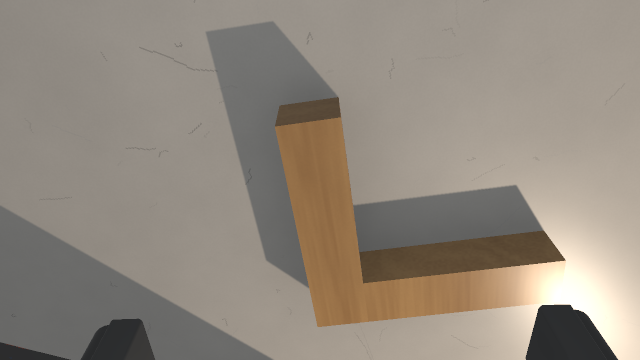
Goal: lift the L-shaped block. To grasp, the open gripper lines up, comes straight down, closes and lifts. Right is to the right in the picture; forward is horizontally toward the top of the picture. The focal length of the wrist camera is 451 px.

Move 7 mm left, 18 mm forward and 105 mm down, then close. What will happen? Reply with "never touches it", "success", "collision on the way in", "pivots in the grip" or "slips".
success
